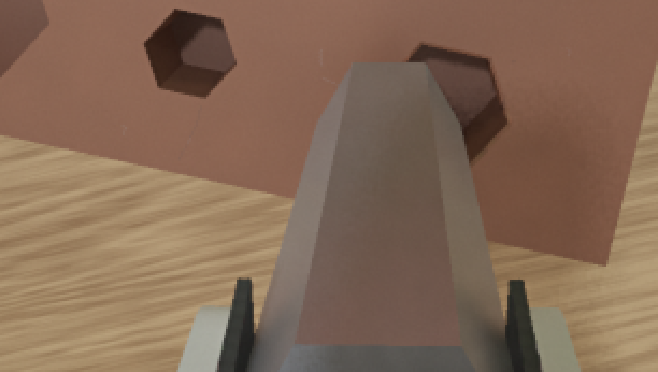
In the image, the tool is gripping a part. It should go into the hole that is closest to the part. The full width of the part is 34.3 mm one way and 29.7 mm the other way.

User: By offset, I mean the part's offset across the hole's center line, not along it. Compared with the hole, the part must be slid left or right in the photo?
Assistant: Right
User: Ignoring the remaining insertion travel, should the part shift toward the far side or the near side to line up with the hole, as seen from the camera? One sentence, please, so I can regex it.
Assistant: It should shift toward the far side.
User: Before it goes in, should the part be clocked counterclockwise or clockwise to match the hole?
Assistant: clockwise
